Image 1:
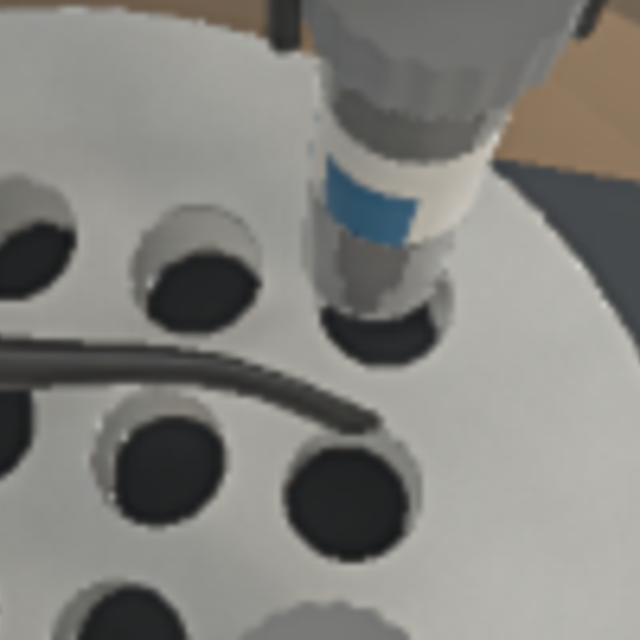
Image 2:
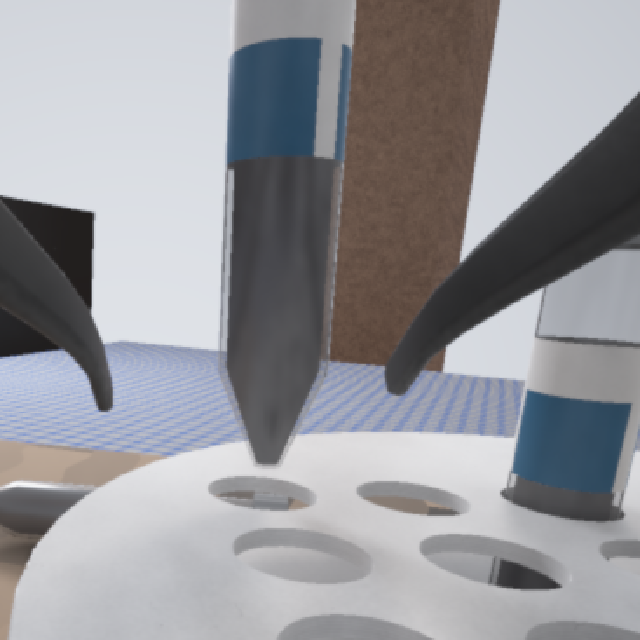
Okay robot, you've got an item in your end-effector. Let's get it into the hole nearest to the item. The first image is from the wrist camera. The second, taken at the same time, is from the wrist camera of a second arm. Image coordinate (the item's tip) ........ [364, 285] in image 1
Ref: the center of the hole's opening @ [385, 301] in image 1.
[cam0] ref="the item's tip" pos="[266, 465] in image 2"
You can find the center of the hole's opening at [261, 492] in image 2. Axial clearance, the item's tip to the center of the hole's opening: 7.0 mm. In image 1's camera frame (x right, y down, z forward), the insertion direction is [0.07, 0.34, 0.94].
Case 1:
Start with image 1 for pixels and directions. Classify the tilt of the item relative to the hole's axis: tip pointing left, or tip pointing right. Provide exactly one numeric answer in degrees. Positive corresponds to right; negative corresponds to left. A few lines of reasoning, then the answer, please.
Tip at [364, 285]
50 mm back along its center line: [390, 185]
If it were straight, that would be at [381, 196]
The difference has a component of 8.7 px right
At about 7.55 px/mm, that's 8.7 / 7.55 = 1.2 mm
Its tail end leans asin(1.2 / 50) = 1° that way, so its tip points left
So: -1
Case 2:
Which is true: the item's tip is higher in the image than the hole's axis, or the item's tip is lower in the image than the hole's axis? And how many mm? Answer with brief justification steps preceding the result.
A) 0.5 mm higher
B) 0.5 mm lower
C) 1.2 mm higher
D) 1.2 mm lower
Tip at [364, 285], hole at [385, 301]
Gap along the axis ≈ 7.0 mm
Pushed straight in, it lands at [362, 295]
Its miss has a component of 6.9 px toward the top of the picture
Scale that way ≈ 5.74 px/mm
Offset = 6.9 / 5.74 = 1.2 mm
So: C
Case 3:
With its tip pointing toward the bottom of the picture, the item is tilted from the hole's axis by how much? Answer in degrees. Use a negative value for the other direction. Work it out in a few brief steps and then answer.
Tip at [364, 285]
50 mm back along its center line: [390, 185]
If it were straight, that would be at [381, 196]
The difference has a component of 11.2 px toward the top of the picture
At about 7.25 px/mm, that's 11.2 / 7.25 = 1.5 mm
Its tail end leans asin(1.5 / 50) = 2° that way, so its tip points toward the bottom of the picture
So: 2
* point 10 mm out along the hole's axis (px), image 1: [388, 287]
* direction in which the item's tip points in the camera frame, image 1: [0.05, 0.37, 0.93]
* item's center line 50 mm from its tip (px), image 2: [280, 212]
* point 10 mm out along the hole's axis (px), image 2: [266, 447]
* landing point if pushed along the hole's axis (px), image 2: [263, 497]
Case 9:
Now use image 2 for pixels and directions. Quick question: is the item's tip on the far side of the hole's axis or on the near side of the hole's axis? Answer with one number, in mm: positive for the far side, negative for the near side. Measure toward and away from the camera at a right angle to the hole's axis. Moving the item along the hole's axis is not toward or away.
-3.9
